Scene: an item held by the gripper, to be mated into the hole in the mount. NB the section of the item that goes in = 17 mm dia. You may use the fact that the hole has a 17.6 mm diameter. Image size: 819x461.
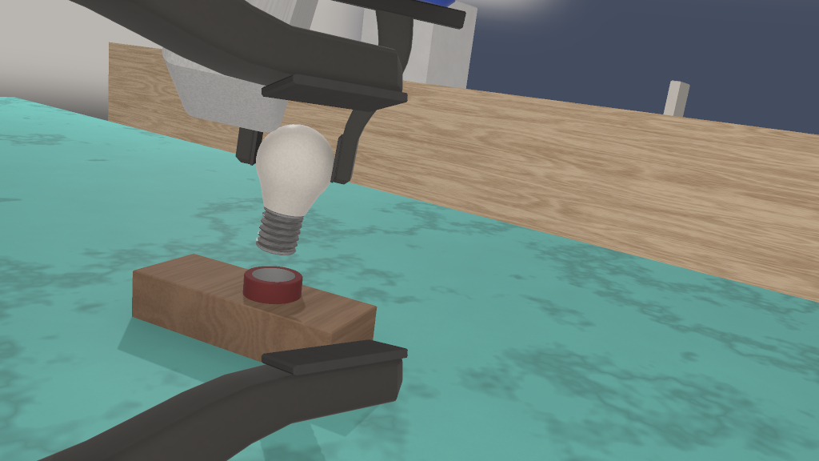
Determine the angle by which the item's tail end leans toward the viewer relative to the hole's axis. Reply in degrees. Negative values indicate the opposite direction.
+2
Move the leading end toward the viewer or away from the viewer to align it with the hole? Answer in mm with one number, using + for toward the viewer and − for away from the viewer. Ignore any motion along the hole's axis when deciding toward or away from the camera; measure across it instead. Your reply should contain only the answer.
+0.2
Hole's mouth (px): (273, 274)
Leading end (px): (275, 248)
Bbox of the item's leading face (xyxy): [256, 241, 293, 255]
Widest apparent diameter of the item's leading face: 38 px
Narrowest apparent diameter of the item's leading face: 12 px
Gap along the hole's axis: 11.4 mm
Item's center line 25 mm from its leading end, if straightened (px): (280, 188)
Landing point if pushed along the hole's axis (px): (273, 274)
